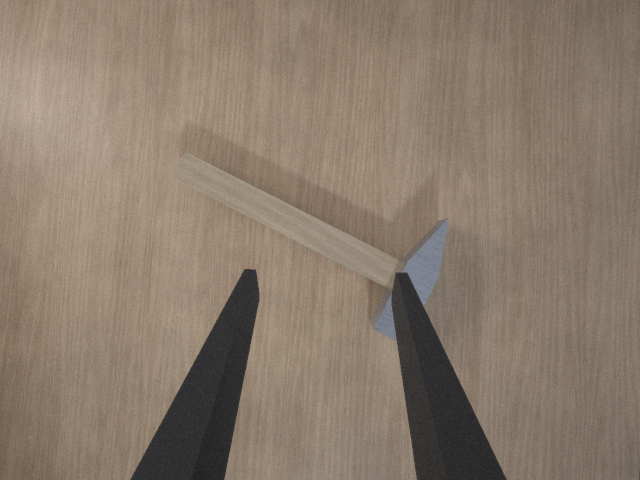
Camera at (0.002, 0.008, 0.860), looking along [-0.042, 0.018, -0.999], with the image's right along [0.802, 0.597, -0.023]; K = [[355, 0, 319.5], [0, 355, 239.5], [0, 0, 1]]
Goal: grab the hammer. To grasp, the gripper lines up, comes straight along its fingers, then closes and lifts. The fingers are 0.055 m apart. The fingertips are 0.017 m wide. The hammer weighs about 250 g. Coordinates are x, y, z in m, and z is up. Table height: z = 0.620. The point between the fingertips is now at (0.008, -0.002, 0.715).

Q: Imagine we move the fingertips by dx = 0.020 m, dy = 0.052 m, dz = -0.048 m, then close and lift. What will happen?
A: The fingers miss it, and close on air.

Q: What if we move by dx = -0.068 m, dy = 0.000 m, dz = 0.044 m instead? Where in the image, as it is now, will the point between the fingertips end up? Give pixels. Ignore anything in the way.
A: (135, 155)

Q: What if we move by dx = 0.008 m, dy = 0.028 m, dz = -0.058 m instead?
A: (365, 244)
